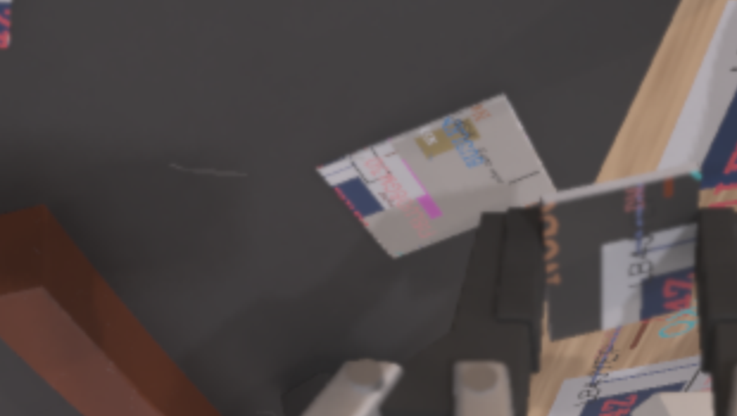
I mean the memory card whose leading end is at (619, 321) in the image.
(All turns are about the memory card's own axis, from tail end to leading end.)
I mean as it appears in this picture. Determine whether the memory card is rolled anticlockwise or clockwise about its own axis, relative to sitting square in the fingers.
Anticlockwise
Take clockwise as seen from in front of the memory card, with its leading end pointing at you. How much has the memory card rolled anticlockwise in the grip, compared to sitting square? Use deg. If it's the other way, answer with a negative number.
-18
